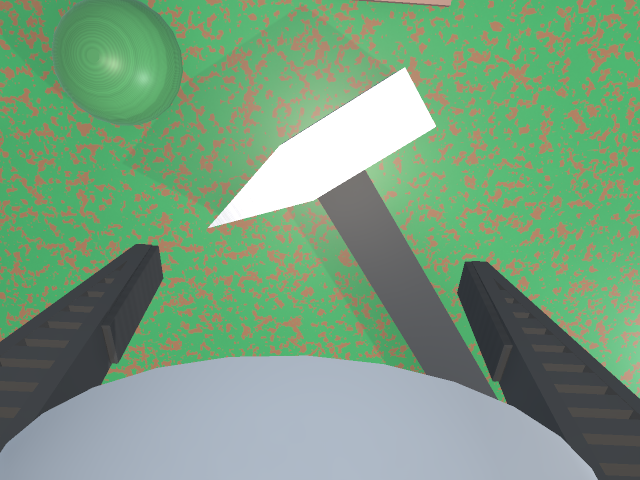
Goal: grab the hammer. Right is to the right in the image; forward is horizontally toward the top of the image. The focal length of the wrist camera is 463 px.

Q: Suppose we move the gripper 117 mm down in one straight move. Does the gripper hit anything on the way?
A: Yes.
